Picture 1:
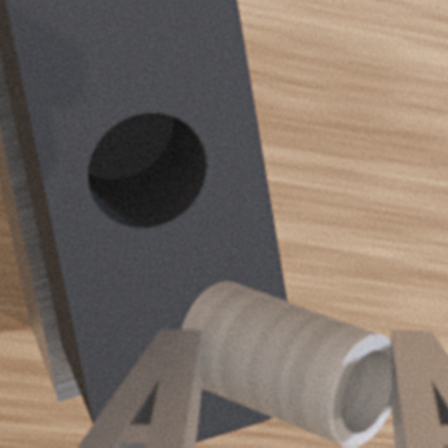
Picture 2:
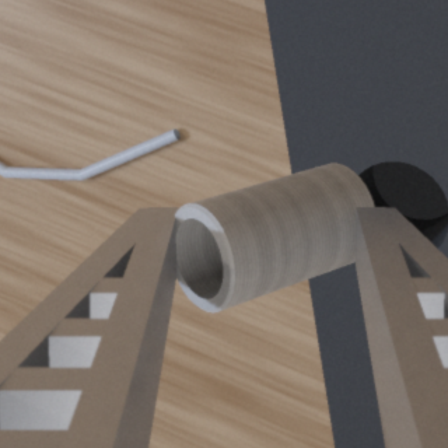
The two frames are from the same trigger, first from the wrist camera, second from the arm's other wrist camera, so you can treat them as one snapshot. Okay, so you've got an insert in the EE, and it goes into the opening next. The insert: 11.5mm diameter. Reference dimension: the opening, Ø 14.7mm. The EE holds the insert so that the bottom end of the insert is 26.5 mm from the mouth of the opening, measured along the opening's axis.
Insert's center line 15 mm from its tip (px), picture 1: (323, 375)
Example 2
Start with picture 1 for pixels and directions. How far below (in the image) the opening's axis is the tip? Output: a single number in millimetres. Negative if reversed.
9.4
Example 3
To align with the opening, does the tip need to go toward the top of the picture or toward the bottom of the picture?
Up
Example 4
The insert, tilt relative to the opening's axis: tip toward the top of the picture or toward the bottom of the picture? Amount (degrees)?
0°
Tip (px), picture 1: (215, 334)
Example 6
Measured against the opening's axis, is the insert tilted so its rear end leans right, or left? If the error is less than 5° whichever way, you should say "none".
Right
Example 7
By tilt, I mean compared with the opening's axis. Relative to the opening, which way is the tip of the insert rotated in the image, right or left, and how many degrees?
Left, 33 degrees
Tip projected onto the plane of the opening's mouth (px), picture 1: (159, 241)
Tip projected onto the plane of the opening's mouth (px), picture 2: (388, 146)
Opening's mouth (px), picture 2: (397, 212)
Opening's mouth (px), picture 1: (148, 170)
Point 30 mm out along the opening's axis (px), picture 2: (344, 302)
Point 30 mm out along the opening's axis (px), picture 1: (211, 267)
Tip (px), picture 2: (341, 212)
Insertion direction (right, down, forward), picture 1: [-0.32, -0.22, 0.92]
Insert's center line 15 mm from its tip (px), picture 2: (240, 245)
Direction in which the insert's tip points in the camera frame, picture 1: [-0.78, -0.15, 0.61]
